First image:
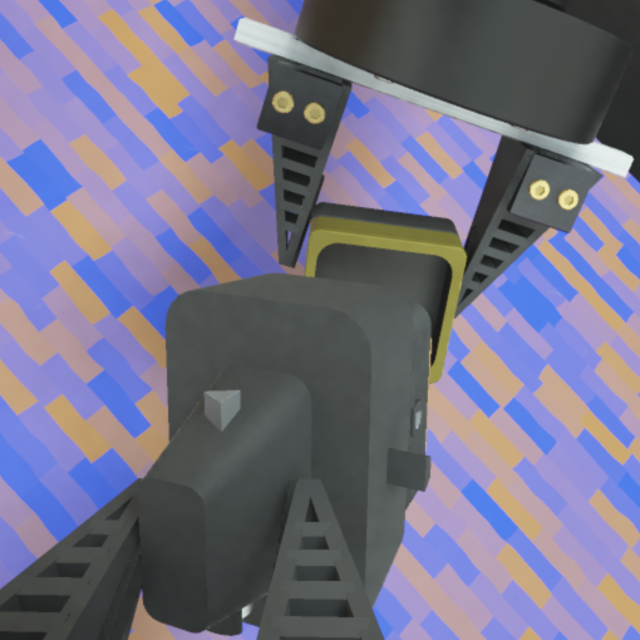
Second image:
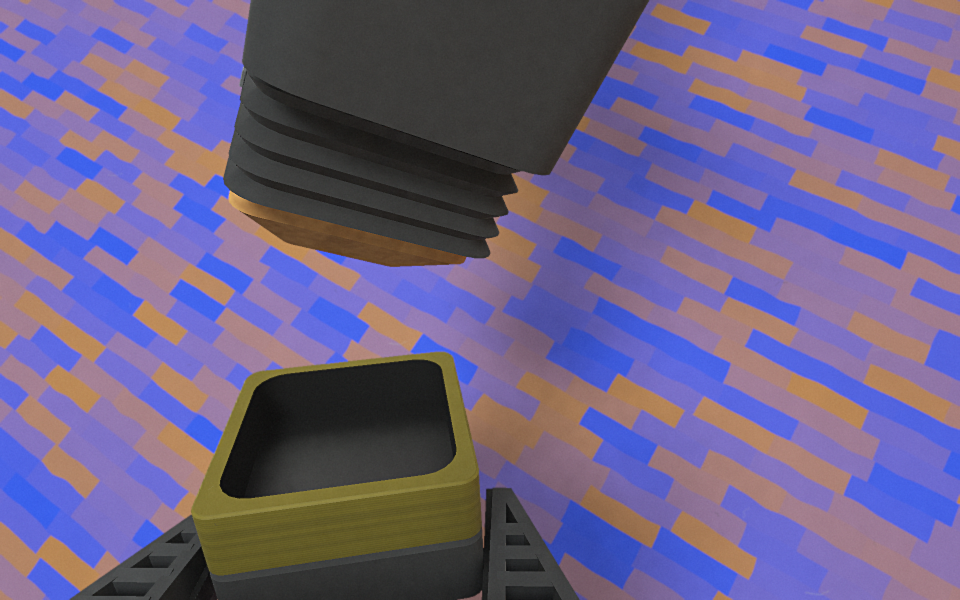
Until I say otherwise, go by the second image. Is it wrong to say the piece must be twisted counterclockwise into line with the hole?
Yes
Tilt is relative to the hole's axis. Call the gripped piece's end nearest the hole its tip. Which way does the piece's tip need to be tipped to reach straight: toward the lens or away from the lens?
Toward the lens, by 10°.
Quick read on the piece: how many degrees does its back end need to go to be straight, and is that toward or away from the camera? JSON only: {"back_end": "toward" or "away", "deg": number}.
{"back_end": "away", "deg": 10}
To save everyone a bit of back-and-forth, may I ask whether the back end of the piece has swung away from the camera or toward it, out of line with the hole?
Toward
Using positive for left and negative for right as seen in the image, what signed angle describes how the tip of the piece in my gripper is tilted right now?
23°
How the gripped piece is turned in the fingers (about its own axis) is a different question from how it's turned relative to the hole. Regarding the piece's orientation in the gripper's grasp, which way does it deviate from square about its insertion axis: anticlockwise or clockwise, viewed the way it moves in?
Clockwise
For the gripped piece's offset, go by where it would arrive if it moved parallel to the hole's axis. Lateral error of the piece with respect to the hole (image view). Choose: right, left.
Right
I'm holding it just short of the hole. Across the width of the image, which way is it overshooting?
To the right.
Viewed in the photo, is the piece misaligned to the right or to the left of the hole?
Right
